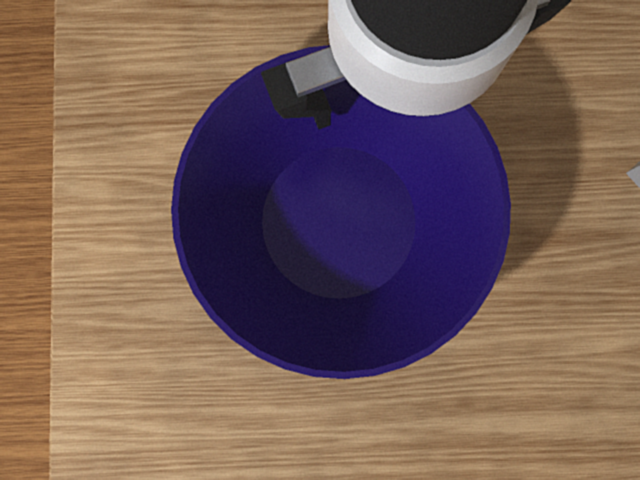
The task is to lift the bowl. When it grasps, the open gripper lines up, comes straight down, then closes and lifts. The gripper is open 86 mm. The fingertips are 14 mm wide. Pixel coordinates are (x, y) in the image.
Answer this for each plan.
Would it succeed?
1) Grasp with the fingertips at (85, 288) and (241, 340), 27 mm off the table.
No
